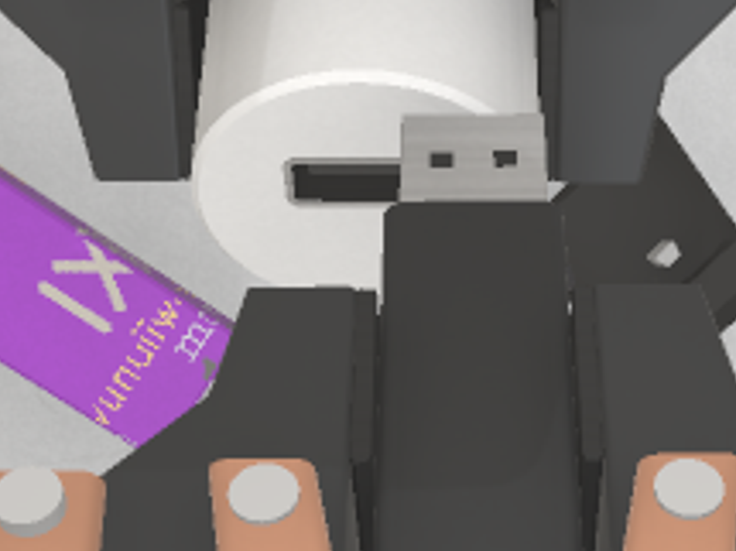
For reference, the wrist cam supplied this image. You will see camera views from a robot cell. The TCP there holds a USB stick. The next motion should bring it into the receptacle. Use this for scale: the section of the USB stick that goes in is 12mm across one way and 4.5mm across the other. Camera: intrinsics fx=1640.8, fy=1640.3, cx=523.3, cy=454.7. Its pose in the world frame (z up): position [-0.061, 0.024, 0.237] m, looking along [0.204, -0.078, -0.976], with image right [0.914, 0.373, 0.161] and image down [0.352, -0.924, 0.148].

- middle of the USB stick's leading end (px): (473, 132)
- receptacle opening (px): (363, 182)
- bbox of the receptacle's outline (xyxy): [290, 163, 433, 201]
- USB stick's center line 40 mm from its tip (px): (477, 521)
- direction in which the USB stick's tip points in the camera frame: [-0.03, -0.81, 0.59]
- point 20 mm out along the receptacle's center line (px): (357, 367)
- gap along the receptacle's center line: 0 mm
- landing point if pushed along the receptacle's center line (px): (473, 129)
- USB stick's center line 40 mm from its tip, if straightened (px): (478, 541)
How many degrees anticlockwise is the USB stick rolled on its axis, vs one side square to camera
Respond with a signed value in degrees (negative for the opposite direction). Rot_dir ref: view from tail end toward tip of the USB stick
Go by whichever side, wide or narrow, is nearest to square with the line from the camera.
0.0
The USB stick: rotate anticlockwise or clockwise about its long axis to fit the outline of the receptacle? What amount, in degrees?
clockwise, 1.0°
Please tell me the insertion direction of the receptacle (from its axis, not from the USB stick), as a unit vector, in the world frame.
[-0.21, 0.73, -0.65]
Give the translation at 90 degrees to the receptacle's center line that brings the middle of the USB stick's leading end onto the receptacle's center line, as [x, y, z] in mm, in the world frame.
[-6.6, -7.5, -6.2]
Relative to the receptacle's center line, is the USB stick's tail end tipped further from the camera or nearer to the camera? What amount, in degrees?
nearer, 3.9°
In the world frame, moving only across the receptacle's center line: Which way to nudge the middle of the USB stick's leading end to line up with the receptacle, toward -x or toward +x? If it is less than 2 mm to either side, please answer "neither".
-x
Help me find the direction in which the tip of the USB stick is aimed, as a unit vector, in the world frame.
[-0.19, 0.69, -0.70]
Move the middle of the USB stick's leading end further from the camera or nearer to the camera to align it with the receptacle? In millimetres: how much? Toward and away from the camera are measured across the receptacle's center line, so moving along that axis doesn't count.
further, 7 mm
